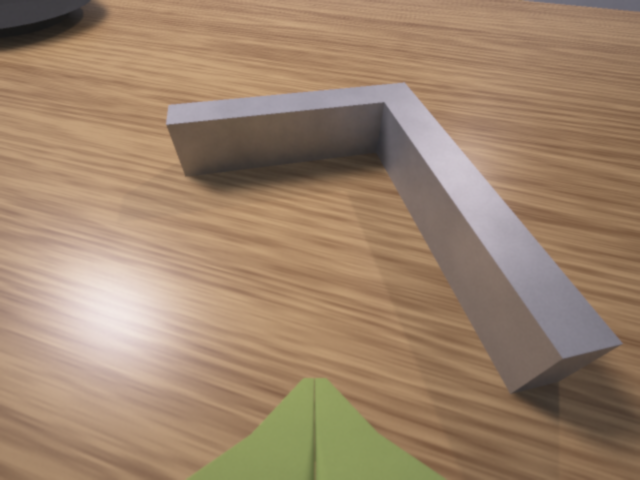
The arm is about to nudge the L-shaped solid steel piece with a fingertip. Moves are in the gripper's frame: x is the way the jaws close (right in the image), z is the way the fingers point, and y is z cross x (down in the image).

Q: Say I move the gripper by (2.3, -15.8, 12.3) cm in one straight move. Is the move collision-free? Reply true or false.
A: true
